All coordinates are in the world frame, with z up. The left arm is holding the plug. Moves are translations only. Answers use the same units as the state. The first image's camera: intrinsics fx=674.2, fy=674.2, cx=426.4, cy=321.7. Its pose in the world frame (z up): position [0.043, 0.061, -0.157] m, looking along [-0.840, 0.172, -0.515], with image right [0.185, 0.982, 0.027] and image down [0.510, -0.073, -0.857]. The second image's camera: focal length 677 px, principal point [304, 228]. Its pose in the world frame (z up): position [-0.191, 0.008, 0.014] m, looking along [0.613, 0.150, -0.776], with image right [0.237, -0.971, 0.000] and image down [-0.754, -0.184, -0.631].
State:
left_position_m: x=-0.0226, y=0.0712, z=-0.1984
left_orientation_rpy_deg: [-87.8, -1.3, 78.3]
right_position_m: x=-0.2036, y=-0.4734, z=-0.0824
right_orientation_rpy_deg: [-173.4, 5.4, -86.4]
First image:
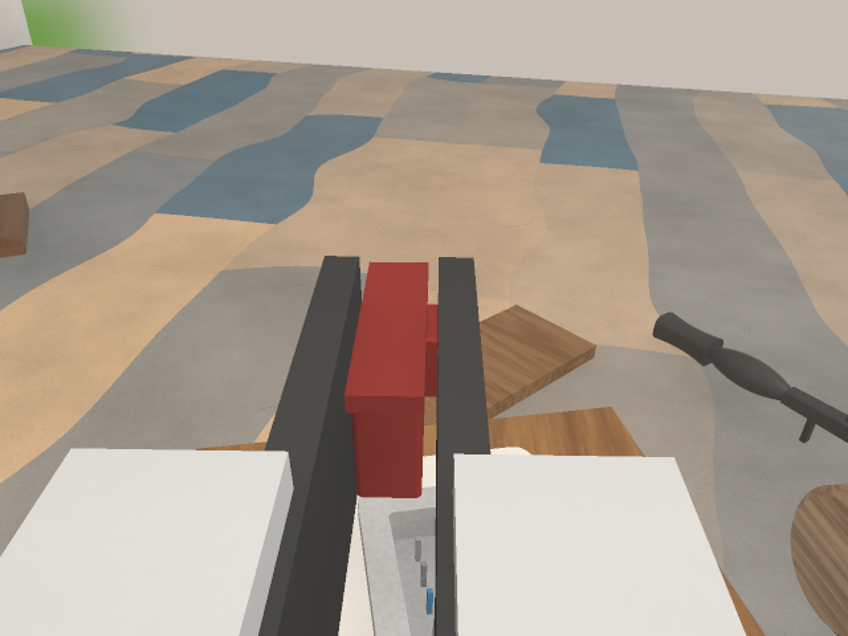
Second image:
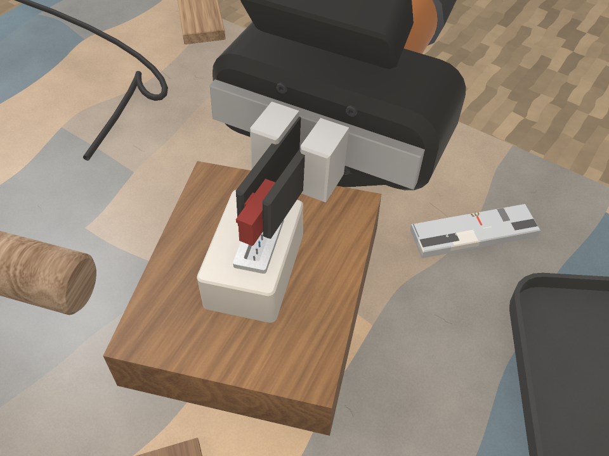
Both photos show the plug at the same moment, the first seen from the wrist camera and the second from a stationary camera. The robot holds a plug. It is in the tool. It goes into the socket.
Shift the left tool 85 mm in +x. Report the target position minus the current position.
x=0.0850, y=0.0000, z=0.0000
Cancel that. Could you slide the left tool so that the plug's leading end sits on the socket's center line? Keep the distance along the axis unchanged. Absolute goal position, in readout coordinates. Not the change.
x=-0.0152, y=0.0746, z=-0.1984
